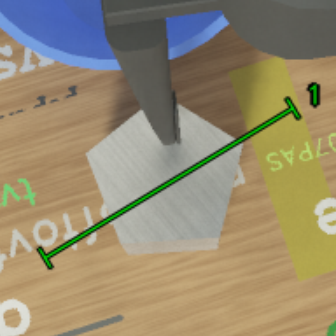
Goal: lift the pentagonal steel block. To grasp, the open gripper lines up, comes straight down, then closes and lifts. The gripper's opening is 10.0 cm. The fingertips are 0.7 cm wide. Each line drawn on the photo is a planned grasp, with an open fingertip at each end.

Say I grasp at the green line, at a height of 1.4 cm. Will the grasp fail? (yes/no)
no
